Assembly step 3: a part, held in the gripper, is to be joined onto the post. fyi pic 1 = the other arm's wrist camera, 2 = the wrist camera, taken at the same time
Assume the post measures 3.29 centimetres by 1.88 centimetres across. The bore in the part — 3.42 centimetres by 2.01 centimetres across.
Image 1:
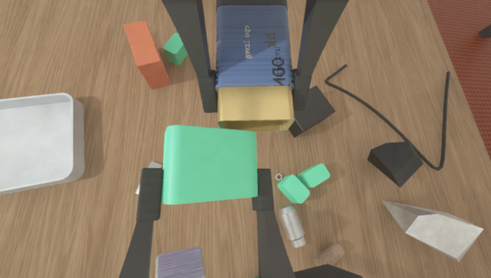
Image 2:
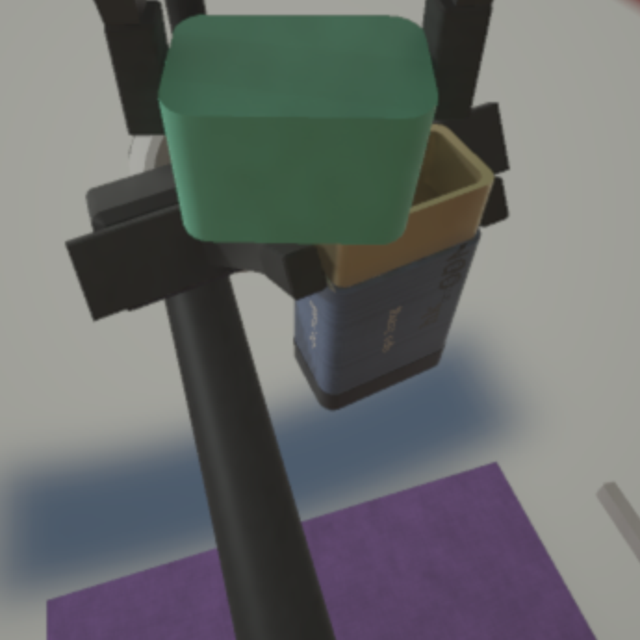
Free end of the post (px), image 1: [255, 126]
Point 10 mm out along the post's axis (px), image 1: [256, 147]
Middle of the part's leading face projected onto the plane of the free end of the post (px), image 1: [211, 126]
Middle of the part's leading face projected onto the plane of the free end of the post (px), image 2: [294, 203]

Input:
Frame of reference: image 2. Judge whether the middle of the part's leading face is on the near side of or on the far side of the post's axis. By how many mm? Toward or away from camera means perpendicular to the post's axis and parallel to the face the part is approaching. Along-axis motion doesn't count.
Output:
Near side, 9.3 mm

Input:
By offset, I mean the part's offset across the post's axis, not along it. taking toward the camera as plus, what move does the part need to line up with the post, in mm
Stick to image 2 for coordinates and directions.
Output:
-9.3 mm
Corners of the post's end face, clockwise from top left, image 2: [293, 170], [440, 121], [500, 179], [340, 238]

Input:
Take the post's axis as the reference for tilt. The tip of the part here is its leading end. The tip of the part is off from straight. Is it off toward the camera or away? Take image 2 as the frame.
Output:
away

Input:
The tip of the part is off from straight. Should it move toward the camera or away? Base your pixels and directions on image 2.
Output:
toward
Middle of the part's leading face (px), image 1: [211, 133]

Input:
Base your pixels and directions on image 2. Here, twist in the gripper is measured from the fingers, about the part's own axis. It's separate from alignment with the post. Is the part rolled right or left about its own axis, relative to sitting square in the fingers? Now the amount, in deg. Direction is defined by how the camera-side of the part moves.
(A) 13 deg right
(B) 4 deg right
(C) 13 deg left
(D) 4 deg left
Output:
D
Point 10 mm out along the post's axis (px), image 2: [401, 133]

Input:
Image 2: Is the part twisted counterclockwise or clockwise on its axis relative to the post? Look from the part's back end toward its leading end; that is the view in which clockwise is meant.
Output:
Clockwise
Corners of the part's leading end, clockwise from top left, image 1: [168, 123], [260, 131], [238, 139], [164, 134]
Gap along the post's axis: 3.2 mm

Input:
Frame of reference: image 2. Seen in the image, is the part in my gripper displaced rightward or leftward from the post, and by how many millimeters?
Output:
Leftward, 17.8 mm

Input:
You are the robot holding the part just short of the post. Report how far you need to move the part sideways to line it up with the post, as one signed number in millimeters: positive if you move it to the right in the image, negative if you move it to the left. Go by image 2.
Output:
+17.8 mm
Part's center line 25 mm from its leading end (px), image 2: [297, 76]
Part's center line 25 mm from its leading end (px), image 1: [210, 190]
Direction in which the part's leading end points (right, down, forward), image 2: [0.02, 0.63, 0.77]

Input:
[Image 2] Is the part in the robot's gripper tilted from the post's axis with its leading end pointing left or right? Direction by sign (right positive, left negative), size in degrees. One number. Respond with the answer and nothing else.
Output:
-1
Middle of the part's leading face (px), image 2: [294, 191]

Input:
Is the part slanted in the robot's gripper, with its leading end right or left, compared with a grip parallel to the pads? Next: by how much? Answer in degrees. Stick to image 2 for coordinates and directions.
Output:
Left, 1 deg
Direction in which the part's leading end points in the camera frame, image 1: [-0.02, -0.99, 0.16]
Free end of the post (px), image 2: [395, 175]
